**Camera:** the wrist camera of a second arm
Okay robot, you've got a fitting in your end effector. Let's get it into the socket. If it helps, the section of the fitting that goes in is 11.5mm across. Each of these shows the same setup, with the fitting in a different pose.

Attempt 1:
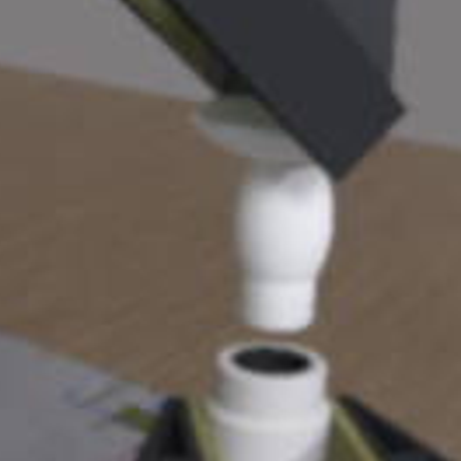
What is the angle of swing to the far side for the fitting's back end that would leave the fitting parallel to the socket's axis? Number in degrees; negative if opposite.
0

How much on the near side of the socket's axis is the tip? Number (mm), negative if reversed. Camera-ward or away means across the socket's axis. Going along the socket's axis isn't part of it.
0.0

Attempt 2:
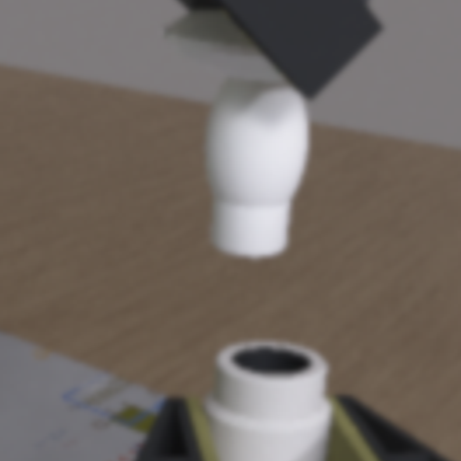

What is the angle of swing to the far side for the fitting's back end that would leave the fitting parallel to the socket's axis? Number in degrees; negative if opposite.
3

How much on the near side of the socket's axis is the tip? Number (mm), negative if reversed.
2.1

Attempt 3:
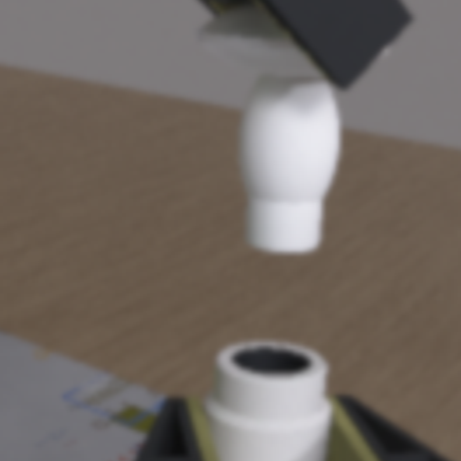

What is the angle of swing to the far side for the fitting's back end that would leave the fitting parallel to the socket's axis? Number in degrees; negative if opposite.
0

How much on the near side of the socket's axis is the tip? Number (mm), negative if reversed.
-0.1

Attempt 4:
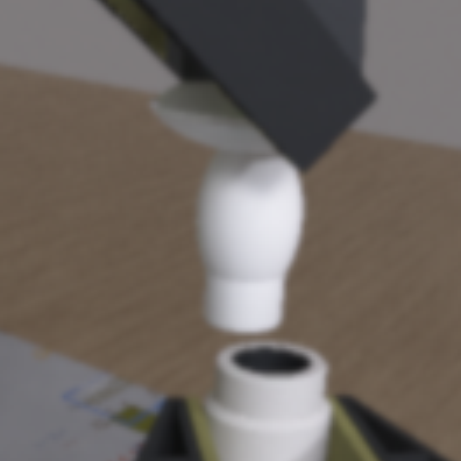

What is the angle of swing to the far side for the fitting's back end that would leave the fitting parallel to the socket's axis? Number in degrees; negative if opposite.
0

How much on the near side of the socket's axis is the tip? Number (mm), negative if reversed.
9.1

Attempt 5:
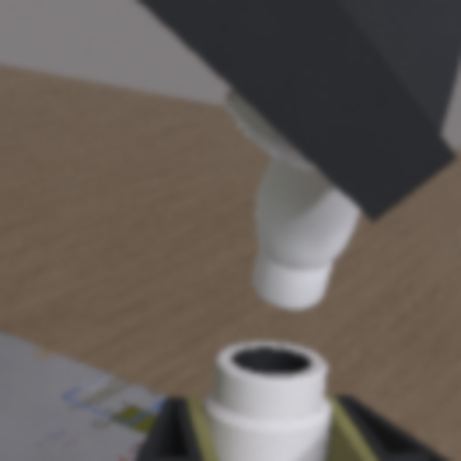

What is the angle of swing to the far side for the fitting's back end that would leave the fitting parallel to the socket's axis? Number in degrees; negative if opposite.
21

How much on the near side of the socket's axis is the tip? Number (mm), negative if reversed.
-0.4
